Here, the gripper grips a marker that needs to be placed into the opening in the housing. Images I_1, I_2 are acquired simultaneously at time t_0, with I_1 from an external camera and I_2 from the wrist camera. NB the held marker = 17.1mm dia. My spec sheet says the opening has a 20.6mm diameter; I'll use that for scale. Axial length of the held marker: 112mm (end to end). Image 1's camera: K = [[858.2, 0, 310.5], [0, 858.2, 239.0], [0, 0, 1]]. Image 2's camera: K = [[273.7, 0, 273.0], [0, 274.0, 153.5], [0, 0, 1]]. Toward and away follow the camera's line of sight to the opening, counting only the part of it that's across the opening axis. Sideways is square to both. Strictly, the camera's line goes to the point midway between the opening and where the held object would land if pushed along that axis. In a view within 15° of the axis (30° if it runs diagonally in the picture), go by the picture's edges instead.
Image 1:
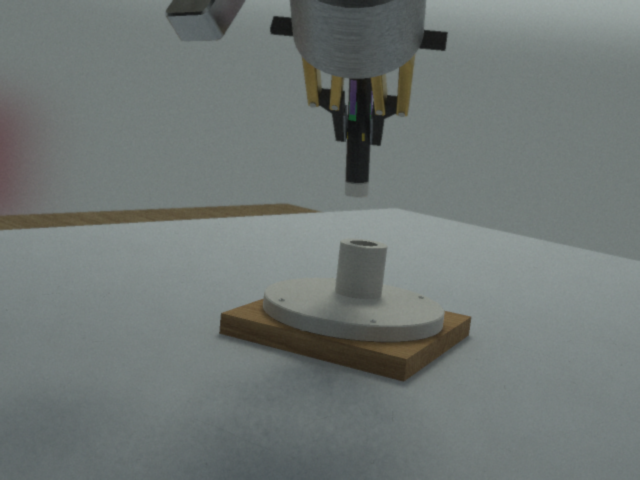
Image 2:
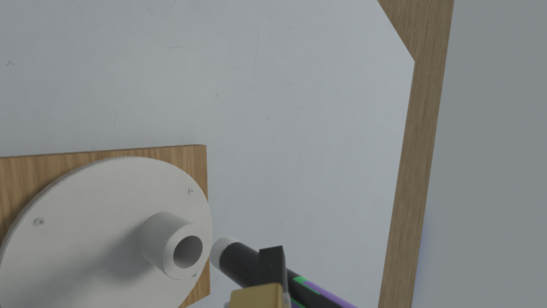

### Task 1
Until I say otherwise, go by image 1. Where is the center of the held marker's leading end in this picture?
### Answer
(356, 195)
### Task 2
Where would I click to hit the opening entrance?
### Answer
(363, 243)
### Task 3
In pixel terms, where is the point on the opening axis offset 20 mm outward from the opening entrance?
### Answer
(366, 216)
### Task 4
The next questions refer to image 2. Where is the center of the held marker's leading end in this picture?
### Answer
(222, 251)
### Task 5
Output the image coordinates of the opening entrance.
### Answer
(188, 251)
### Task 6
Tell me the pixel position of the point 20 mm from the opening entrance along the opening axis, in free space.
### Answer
(206, 263)
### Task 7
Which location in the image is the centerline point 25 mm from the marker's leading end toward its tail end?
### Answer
(249, 268)
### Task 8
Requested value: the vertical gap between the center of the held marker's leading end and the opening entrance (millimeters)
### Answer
33.3
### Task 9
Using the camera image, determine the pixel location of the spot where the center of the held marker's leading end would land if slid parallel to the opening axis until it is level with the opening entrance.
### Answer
(190, 234)
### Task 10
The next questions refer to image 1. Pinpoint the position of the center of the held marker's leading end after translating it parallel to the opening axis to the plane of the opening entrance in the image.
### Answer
(351, 240)
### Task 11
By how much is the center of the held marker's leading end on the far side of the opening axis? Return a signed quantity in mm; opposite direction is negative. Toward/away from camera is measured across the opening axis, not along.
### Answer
+5.9
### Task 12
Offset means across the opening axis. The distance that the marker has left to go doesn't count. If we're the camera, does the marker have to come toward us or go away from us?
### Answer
toward us
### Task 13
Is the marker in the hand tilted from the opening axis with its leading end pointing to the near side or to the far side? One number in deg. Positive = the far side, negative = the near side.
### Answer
+6
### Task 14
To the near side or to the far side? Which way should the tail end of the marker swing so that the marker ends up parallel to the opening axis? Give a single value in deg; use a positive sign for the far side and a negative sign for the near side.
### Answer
+6
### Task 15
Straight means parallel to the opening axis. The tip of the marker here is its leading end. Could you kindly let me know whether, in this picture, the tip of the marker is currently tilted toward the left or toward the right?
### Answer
The tip is tilted toward the right.
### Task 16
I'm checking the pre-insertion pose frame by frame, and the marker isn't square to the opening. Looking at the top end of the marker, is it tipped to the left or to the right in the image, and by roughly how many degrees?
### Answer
To the left, about 4°
